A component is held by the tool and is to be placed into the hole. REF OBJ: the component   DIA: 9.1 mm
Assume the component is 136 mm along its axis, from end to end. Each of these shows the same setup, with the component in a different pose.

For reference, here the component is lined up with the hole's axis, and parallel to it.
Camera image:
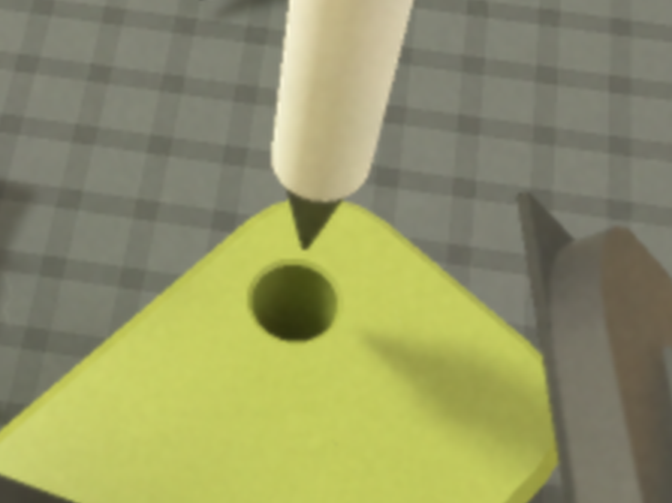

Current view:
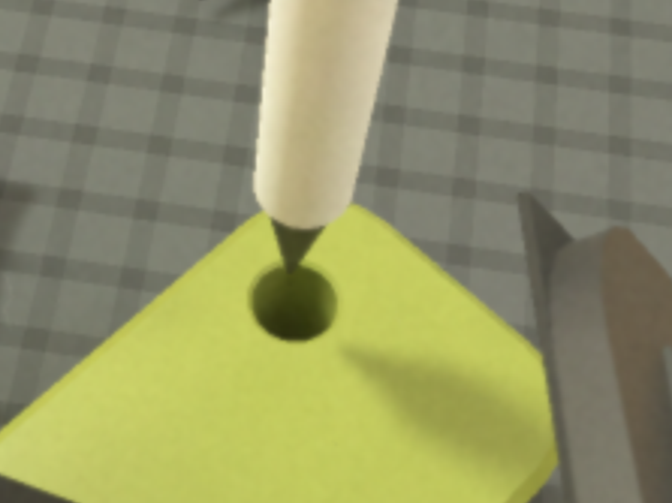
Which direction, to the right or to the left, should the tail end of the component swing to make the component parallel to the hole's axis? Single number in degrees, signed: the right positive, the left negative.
0
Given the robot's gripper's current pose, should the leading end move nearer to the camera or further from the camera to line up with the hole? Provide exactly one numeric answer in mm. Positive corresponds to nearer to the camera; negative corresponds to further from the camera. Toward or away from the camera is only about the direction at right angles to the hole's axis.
-2
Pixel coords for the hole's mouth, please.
(295, 300)

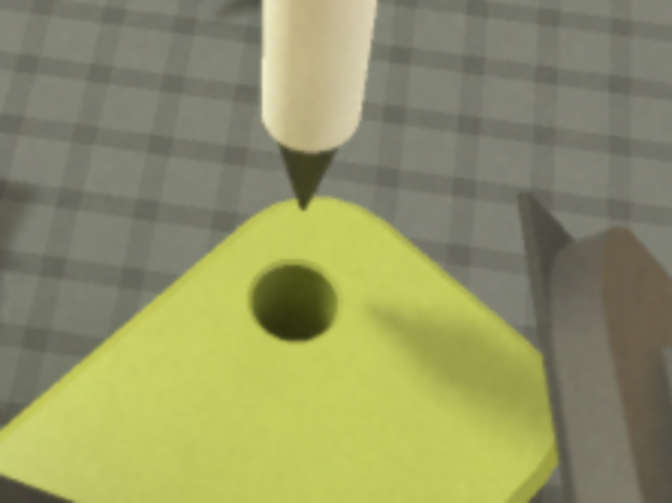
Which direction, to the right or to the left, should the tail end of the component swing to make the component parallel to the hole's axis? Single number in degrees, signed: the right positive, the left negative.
+3
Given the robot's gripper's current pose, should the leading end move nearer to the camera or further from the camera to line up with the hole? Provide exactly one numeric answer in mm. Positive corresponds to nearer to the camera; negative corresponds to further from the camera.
+4
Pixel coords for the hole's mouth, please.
(295, 300)

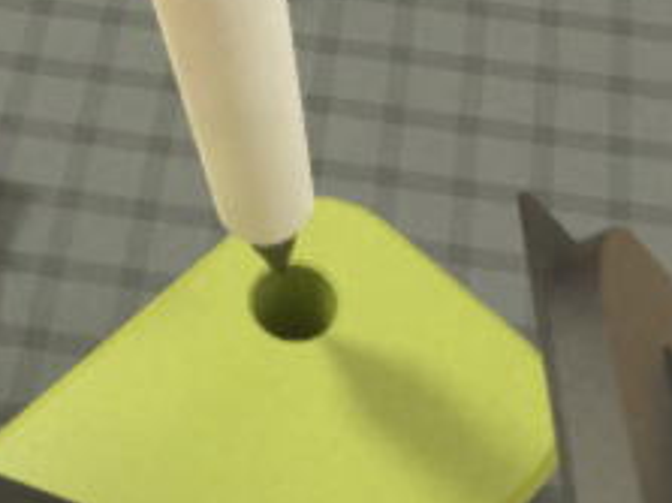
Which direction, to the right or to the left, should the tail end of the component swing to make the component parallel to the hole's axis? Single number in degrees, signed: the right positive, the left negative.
+8
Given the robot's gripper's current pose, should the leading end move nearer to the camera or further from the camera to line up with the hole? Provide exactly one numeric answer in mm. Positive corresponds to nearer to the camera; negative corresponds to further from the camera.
-2
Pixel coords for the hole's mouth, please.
(295, 300)
